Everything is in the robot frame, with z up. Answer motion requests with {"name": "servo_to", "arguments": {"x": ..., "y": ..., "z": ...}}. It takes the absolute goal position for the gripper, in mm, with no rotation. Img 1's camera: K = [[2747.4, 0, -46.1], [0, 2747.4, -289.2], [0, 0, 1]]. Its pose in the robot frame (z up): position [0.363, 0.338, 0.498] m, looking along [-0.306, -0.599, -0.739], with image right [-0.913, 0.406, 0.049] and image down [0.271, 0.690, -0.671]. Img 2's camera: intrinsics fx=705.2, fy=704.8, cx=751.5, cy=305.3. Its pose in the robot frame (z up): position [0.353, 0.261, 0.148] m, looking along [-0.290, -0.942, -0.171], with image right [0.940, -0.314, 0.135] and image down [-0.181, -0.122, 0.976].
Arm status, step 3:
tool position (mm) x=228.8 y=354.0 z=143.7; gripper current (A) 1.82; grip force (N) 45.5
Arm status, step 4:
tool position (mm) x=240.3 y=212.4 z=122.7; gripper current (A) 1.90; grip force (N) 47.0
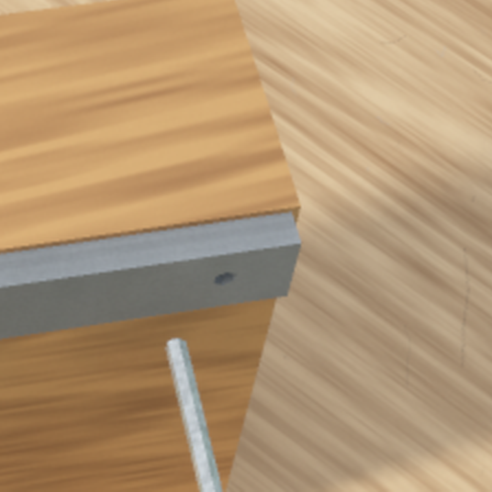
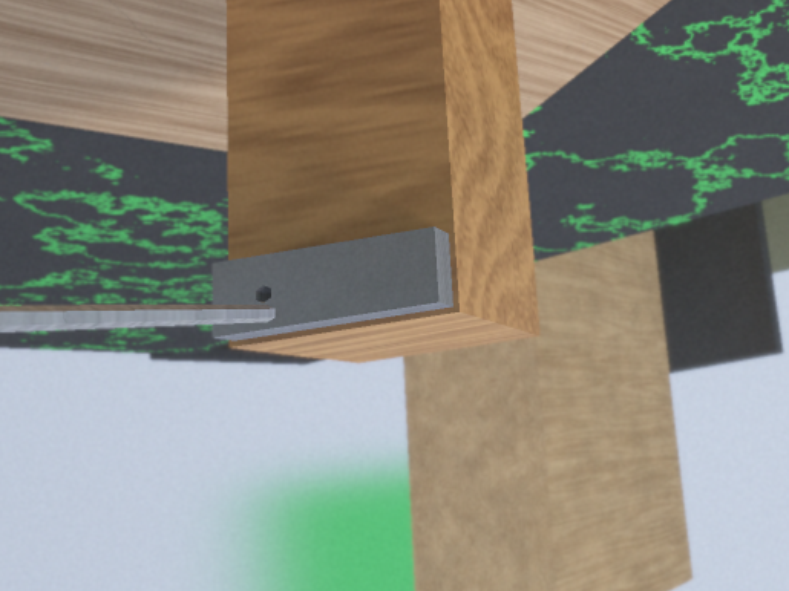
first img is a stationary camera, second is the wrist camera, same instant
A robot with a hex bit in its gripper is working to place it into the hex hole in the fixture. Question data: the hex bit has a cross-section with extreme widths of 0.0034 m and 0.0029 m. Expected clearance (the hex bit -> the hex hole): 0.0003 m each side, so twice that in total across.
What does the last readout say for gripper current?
1.90 A

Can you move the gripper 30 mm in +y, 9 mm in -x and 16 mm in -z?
{"name": "servo_to", "arguments": {"x": 231.3, "y": 242.4, "z": 106.7}}

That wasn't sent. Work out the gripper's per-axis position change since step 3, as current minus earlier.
x=11.5 y=-141.6 z=-21.0

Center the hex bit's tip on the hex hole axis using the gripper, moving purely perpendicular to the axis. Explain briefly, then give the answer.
Now at x=240.3 y=212.4 z=122.7
Move by x=-12.7 y=2.9 z=-8.5
x: 240.3 - 12.7 = 227.6
y: 212.4 + 2.9 = 215.3
z: 122.7 - 8.5 = 114.2
=> {"name": "servo_to", "arguments": {"x": 227.6, "y": 215.3, "z": 114.2}}
